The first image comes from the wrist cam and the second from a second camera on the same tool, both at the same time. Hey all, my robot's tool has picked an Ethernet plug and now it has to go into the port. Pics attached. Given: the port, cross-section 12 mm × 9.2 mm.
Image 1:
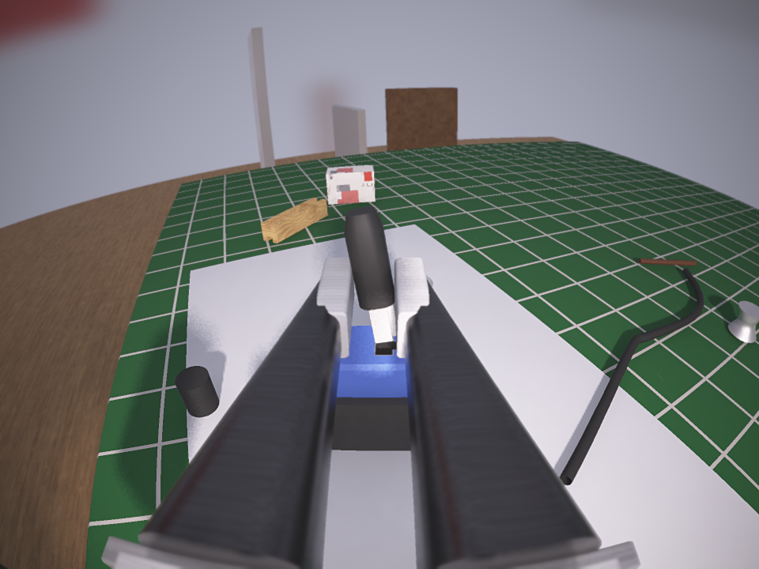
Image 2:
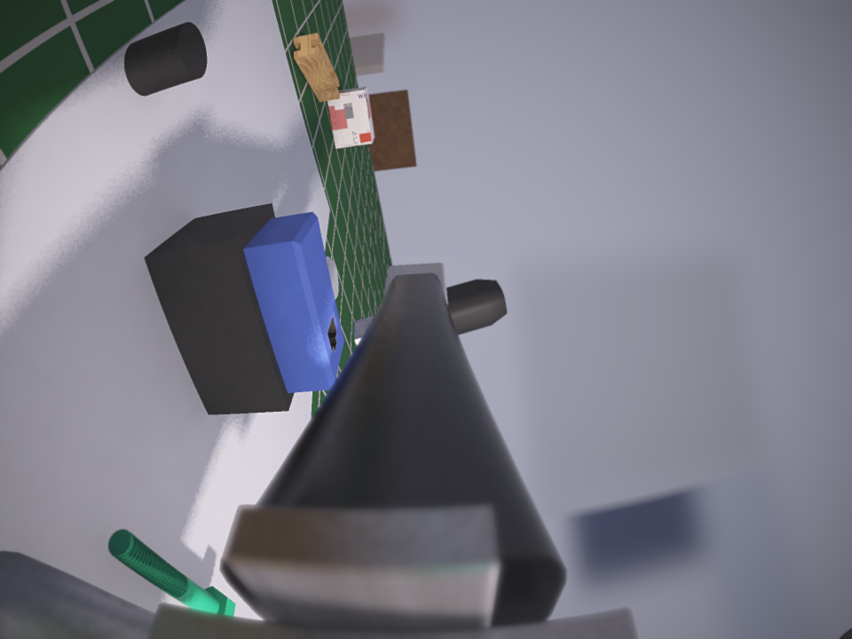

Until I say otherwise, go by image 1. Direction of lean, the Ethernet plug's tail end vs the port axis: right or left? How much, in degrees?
8 degrees left
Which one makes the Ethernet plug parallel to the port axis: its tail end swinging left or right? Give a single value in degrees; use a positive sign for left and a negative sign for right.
-8
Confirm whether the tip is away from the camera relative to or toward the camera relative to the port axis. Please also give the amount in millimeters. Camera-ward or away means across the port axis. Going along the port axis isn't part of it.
4.6 mm toward
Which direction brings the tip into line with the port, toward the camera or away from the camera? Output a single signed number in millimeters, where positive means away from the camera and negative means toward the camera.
4.6
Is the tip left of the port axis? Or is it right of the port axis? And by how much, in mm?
0.2 mm right
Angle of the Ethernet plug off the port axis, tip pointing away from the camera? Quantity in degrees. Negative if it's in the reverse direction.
-7
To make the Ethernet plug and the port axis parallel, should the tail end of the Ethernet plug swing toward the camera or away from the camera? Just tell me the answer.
Toward
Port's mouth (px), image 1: (384, 345)
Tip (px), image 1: (384, 334)
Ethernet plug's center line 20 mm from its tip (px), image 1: (375, 288)
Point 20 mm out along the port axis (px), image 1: (382, 305)
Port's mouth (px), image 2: (332, 332)
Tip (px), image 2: (357, 338)
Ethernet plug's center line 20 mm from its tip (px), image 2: (415, 321)
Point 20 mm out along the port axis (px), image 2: (389, 327)
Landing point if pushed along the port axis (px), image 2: (330, 341)
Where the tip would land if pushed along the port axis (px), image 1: (385, 352)
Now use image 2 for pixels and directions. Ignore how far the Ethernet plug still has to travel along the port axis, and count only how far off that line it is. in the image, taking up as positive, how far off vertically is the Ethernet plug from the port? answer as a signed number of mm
-2.7 mm
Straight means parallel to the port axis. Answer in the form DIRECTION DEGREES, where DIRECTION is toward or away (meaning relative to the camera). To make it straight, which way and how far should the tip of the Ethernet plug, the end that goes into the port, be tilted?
away 2
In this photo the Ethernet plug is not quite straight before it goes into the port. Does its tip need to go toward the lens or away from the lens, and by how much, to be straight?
Away from the lens, 2°
